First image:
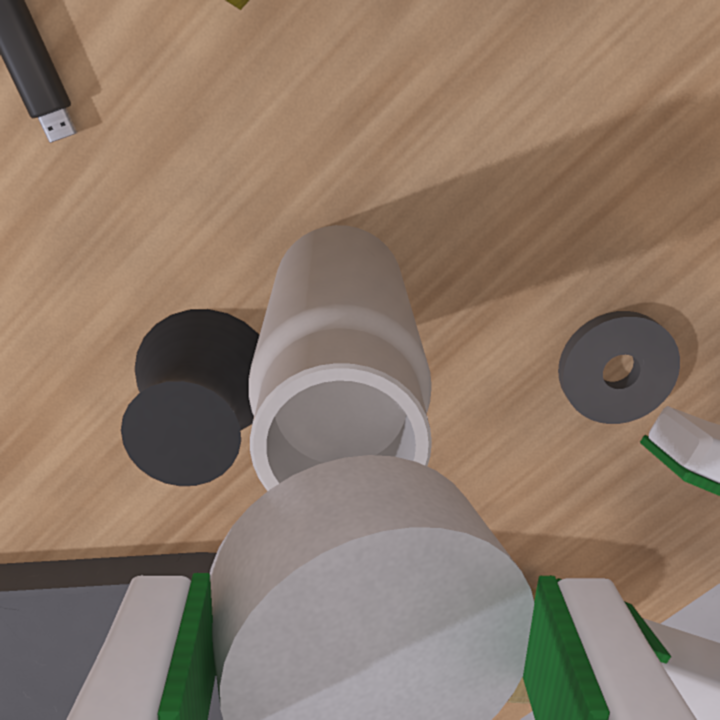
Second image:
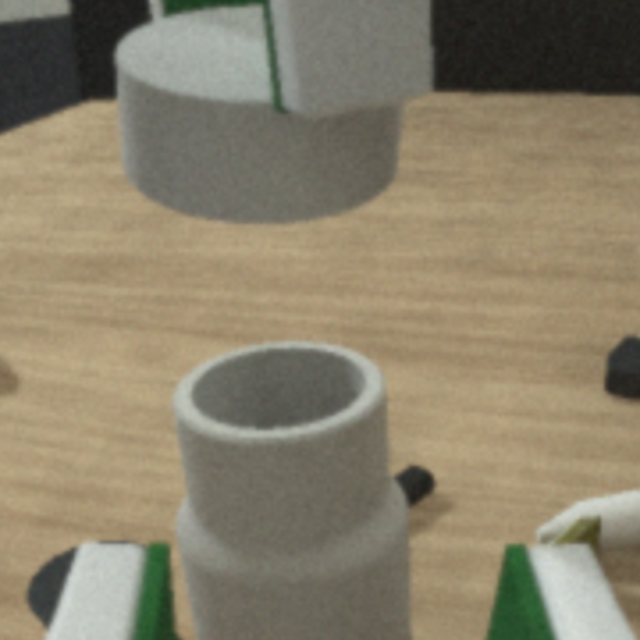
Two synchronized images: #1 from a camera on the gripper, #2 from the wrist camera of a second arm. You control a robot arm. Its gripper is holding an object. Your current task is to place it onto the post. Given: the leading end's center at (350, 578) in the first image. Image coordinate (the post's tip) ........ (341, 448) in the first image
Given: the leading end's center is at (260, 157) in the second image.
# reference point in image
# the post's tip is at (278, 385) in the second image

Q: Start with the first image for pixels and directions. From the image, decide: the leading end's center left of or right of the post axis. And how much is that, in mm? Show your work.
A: Leading end at (350, 578), post at (341, 448)
Gap along the axis ≈ 35.4 mm
Pushed straight on, it lands at (346, 447)
Its miss has a component of 5.7 px right
Scale that way ≈ 5.61 px/mm
Offset = 5.7 / 5.61 = 1.0 mm
=> 1.0 mm right
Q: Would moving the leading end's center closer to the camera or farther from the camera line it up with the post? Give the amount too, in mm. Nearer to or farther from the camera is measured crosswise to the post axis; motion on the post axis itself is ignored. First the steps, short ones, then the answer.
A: The first image: leading end at (350, 578), post at (341, 448)
The second image: leading end at (260, 157), post at (278, 385)
Let g be the gap along the axis, d the offset away from the first image's camera, and s the offset to the right in the first image
s ≈ 1.0 mm
In the first image it looks 17.3 mm out along the axis: 0.49 g + 0.87 d - 0.01 s = 17.3
In the second image it looks 31.1 mm out along the axis: 0.89 g - 0.18 d - 0.42 s = 31.1
Solving: g = 35.4 mm, d = 0.0 mm
=> 0.0 mm
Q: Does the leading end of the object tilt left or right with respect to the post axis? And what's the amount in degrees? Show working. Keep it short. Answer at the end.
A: Leading end at (350, 578)
10 mm back along its center line: (372, 631)
If it were straight, that would be at (351, 633)
The difference has a component of 20.2 px right
At about 8.24 px/mm, that's 20.2 / 8.24 = 2.5 mm
Its rear end leans asin(2.5 / 10) = 14° that way, so its leading end points left
=> 14 deg left
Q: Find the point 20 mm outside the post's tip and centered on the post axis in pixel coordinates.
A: (341, 513)
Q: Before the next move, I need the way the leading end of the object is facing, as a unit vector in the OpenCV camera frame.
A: [-0.27, -0.37, 0.89]
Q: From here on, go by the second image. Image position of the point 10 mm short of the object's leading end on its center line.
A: (261, 89)
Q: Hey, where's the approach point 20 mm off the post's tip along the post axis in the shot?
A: (266, 260)
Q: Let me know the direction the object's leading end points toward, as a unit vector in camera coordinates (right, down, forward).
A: [-0.04, 0.83, 0.55]
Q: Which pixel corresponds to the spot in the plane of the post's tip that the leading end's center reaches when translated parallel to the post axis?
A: (282, 387)
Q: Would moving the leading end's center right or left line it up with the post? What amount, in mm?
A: 0.6 mm left
